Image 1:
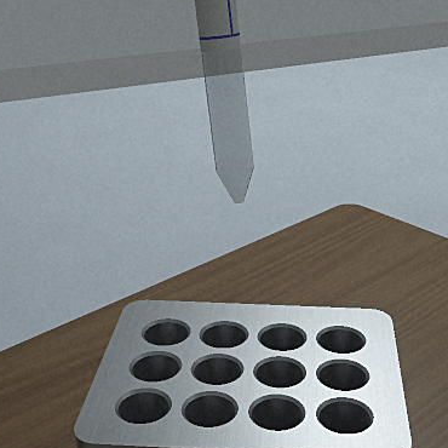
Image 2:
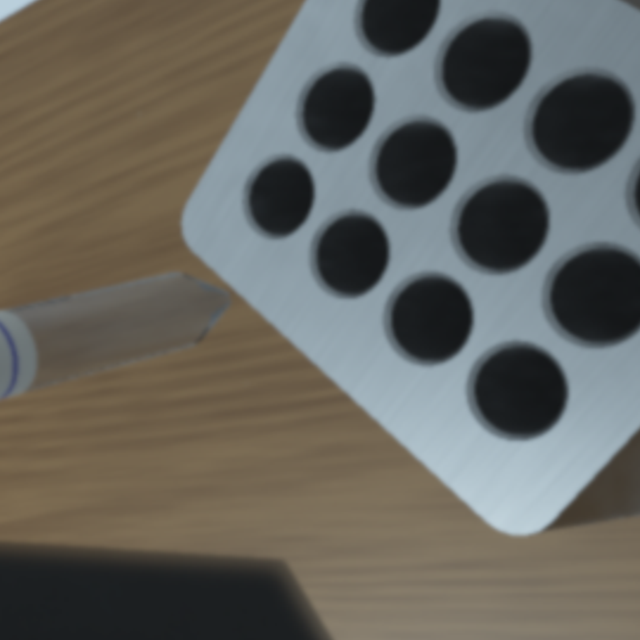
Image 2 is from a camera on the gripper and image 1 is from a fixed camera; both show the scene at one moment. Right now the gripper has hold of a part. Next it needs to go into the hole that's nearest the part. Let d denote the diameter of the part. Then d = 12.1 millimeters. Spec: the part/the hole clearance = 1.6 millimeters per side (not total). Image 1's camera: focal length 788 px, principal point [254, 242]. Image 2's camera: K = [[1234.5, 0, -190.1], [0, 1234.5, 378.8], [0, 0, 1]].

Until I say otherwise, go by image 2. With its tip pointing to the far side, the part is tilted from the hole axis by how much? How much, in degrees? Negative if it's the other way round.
+1
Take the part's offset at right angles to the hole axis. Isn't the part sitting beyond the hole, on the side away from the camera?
Yes
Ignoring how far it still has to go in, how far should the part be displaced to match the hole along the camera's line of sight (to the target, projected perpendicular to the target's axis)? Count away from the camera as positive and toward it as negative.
-4.7 mm
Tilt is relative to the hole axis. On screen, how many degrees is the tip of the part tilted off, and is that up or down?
10°, up
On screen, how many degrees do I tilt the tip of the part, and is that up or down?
10°, down
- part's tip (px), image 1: [238, 202]
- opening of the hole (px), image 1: [223, 334]
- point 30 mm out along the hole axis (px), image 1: [222, 258]
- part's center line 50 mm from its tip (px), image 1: [220, 42]
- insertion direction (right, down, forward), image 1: [0.00, 0.89, 0.45]
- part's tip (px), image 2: [223, 299]
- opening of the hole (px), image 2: [427, 318]
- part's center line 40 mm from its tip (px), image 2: [46, 343]
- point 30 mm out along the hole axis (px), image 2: [324, 317]
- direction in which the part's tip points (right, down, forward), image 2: [0.82, -0.19, 0.54]
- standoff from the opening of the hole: 50.3 mm
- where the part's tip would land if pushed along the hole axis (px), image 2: [403, 303]
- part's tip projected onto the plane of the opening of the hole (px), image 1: [239, 334]
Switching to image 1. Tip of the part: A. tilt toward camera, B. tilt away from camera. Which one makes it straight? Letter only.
B
